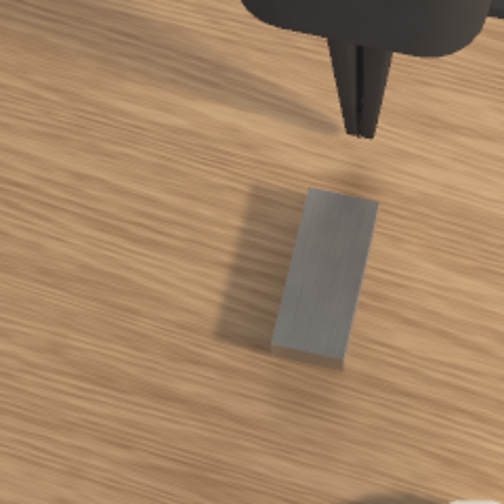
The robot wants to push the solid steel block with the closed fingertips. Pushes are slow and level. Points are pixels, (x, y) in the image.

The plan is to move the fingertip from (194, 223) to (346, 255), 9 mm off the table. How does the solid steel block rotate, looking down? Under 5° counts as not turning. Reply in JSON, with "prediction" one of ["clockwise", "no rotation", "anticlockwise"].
{"prediction": "clockwise"}
